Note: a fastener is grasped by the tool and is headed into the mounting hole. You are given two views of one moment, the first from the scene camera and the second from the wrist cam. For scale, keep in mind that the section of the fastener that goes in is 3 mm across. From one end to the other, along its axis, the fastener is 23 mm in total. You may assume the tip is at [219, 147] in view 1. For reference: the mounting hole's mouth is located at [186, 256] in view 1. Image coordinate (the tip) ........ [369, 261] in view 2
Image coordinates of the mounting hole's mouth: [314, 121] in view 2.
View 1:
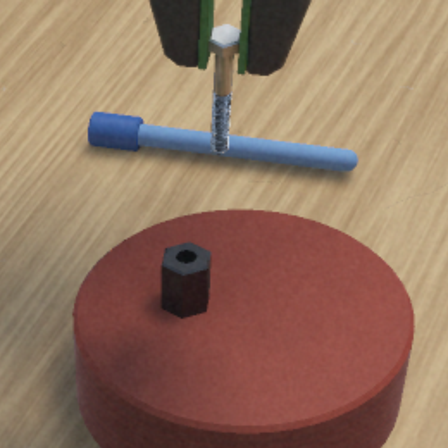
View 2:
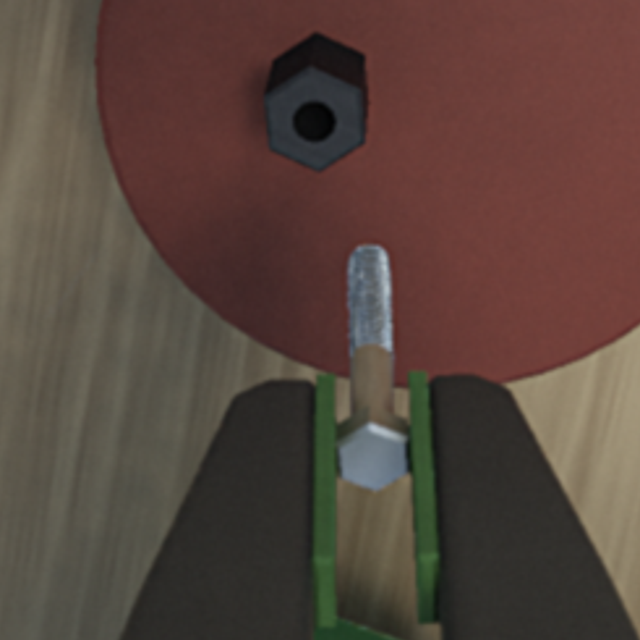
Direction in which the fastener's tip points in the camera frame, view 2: [-0.03, -0.42, 0.91]
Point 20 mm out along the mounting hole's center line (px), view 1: [188, 161]
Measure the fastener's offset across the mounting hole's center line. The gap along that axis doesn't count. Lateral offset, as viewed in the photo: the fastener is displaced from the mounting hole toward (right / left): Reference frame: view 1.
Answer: Right
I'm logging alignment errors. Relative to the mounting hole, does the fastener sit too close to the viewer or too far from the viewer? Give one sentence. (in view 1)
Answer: It sits too close to the viewer.
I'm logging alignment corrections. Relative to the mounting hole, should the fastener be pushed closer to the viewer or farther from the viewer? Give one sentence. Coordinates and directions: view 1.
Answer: It should be pushed farther from the viewer.
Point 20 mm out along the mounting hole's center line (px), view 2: [300, 211]
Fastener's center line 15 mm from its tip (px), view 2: [371, 386]
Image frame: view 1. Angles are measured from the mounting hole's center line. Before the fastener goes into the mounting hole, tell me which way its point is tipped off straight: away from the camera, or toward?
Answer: Away
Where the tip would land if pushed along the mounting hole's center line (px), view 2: [376, 144]
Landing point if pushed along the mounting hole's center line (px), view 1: [213, 267]
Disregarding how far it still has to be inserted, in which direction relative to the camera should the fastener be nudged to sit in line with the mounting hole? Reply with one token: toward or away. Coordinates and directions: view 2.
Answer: toward
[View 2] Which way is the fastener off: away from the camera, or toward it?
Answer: away
